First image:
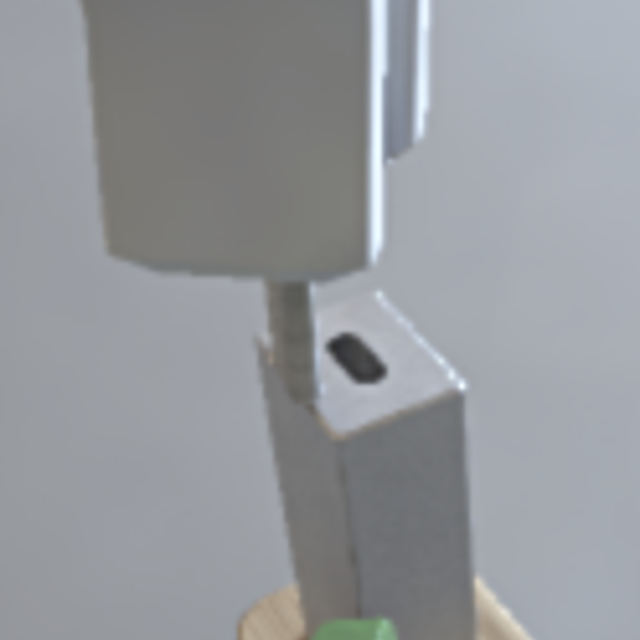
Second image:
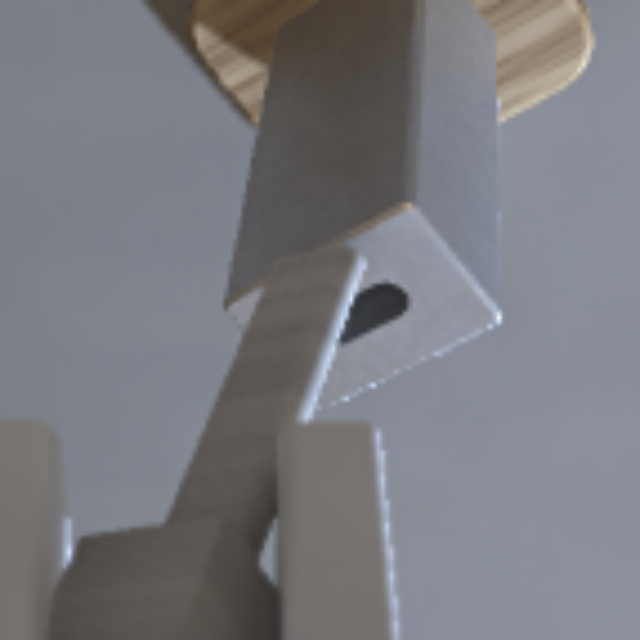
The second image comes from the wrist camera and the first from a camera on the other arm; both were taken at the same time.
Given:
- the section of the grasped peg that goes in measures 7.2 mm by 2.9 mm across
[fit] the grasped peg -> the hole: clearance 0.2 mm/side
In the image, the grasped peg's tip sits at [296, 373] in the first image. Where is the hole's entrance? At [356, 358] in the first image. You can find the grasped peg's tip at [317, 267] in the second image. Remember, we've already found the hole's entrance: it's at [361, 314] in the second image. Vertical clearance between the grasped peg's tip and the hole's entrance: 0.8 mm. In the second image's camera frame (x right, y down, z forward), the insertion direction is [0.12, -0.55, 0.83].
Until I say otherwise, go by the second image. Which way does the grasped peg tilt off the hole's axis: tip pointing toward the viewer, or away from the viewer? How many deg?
5.0° toward
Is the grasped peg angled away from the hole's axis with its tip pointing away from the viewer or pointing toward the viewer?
toward
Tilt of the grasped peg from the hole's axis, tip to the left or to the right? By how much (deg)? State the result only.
9.9° right
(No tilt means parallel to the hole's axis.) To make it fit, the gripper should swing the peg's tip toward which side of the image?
Left
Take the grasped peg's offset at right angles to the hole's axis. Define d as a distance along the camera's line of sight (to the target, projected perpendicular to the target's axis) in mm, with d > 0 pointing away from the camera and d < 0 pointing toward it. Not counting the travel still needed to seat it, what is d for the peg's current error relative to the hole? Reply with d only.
-4.3
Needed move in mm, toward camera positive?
-4.3 mm
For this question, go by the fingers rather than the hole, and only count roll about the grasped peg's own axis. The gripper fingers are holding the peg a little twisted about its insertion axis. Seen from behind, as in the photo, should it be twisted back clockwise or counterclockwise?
Clockwise
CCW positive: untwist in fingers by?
-29.1°
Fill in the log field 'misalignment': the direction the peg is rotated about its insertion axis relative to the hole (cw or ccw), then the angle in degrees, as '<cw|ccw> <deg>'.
cw 9.2
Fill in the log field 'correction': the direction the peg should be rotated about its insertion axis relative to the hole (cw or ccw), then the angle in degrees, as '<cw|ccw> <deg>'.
ccw 9.2
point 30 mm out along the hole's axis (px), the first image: [328, 44]
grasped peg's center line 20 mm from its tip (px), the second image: [235, 477]
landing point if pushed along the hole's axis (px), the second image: [318, 260]
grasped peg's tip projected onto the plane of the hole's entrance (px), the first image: [297, 380]
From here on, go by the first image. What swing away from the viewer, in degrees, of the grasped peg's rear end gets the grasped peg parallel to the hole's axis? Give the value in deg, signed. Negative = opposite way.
10.9
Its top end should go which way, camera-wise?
Away from the camera.
